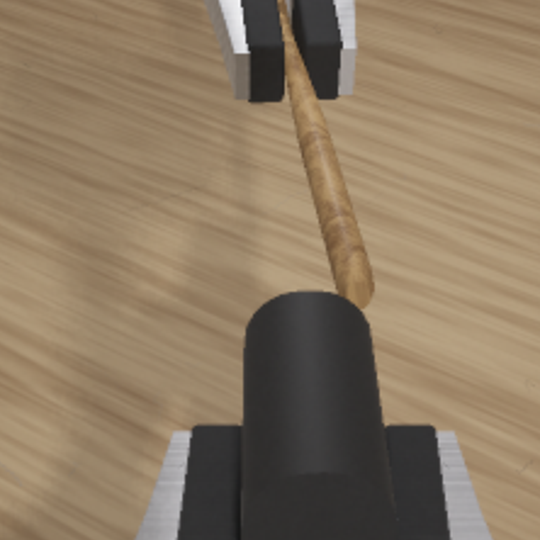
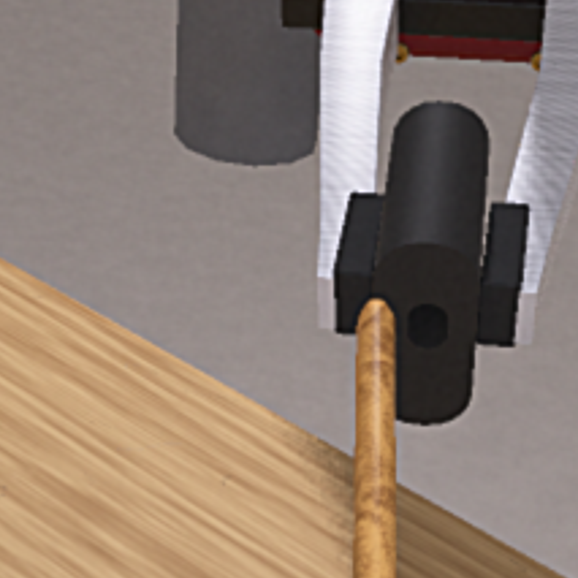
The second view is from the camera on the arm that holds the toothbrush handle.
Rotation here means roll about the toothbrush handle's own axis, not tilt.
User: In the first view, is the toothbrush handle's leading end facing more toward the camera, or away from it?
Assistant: toward
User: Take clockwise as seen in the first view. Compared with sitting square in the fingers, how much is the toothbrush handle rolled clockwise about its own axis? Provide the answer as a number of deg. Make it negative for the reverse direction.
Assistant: -10
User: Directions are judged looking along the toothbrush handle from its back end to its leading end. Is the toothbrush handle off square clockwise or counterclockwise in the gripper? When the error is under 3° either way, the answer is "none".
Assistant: clockwise
